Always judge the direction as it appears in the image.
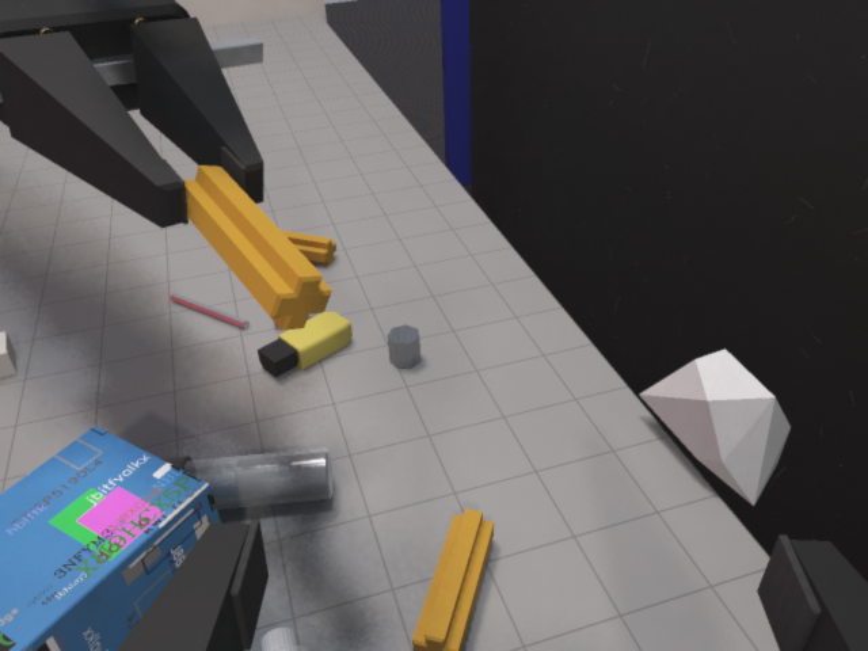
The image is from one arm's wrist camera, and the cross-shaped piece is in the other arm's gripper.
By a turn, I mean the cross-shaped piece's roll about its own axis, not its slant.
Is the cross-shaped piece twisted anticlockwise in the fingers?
No
